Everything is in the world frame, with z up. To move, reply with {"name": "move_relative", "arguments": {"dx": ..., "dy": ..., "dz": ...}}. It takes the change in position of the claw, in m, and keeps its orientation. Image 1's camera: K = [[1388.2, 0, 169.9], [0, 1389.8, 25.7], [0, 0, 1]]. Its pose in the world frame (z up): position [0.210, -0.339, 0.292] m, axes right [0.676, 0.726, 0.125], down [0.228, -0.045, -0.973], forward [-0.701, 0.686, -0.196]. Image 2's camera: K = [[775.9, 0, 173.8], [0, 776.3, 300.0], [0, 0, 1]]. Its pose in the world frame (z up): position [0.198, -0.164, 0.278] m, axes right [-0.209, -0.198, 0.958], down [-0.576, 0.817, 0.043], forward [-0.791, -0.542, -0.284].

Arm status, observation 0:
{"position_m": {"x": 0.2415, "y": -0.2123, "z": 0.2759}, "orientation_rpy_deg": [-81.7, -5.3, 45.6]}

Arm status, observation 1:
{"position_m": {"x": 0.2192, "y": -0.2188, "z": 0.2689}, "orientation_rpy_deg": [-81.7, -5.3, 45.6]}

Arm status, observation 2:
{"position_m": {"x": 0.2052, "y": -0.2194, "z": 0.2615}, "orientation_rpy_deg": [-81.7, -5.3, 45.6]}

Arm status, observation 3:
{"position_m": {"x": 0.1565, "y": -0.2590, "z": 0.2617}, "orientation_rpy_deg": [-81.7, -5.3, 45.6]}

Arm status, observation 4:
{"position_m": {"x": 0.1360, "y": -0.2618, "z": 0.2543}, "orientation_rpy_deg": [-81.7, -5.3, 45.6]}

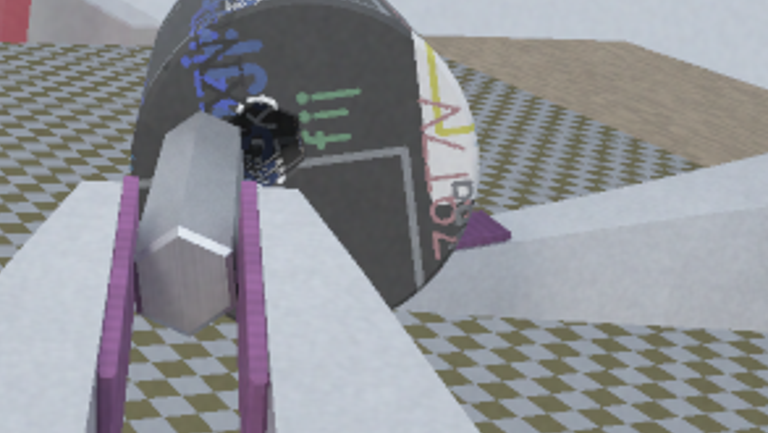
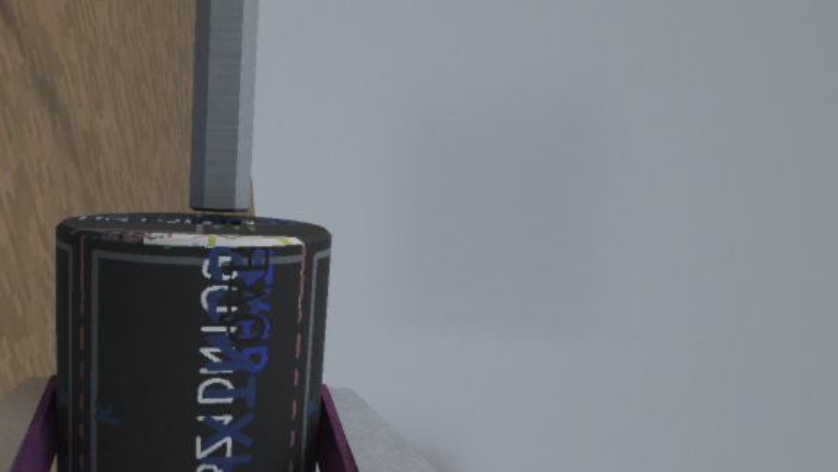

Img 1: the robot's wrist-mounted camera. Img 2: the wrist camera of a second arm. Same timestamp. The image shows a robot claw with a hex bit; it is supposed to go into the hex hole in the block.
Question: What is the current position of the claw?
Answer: {"x": 0.1360, "y": -0.2618, "z": 0.2543}

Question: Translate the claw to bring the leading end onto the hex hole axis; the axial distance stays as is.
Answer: {"name": "move_relative", "arguments": {"dx": 0.0041, "dy": 0.0042, "dz": 0.0011}}
